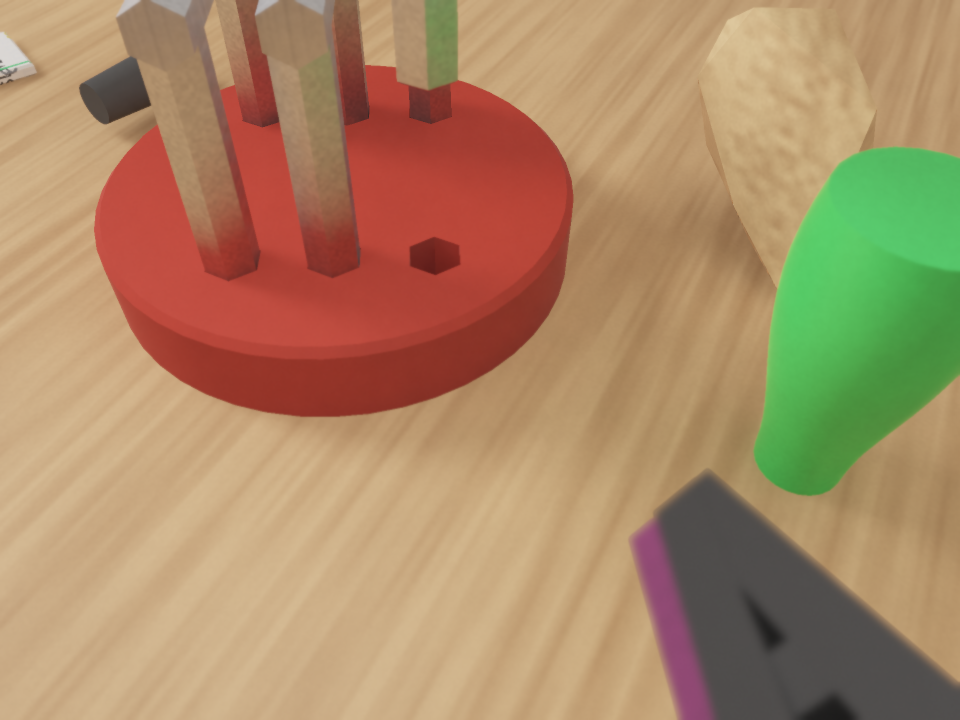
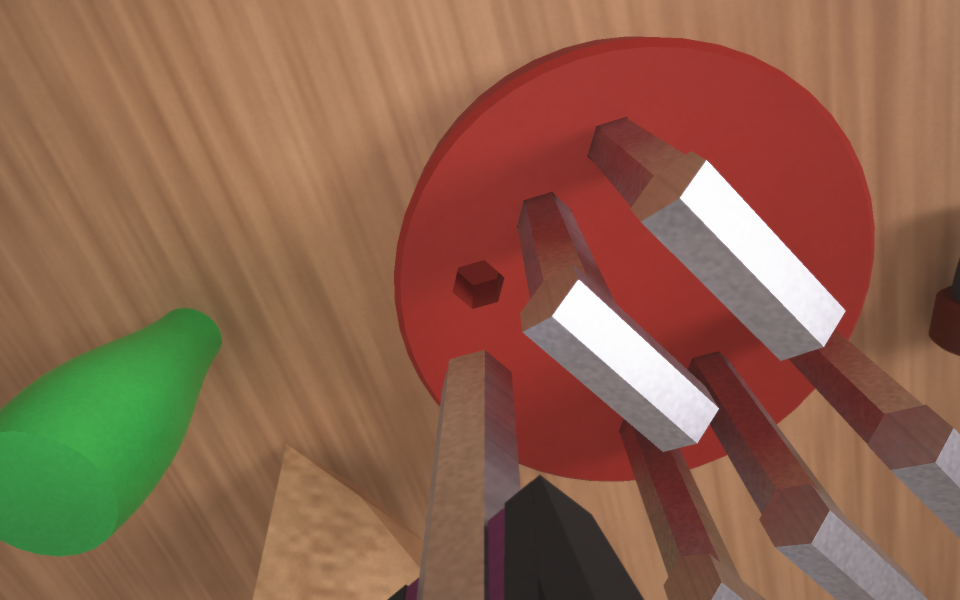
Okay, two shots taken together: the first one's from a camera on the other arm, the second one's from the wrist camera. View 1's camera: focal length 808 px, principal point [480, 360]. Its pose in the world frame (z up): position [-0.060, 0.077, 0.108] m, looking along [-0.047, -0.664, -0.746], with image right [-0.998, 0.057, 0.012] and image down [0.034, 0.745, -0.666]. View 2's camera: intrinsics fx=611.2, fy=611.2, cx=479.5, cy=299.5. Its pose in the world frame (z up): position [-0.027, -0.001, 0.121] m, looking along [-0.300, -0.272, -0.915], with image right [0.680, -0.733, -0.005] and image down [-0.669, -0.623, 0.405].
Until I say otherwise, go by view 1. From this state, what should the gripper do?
It's lined up and straight, so slide it straight in.
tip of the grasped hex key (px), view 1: [427, 75]
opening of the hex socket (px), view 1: [434, 255]
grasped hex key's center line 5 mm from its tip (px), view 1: [426, 41]
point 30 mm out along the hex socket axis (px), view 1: [428, 97]
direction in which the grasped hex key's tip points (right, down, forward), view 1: [-0.01, 0.66, 0.75]
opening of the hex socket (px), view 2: [478, 284]
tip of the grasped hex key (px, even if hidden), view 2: [476, 378]
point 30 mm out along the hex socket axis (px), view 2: [476, 366]
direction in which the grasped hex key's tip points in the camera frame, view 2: [0.01, -0.40, 0.92]
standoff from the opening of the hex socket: 33.4 mm
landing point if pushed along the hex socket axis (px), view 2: [478, 284]
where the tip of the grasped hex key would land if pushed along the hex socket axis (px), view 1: [434, 255]
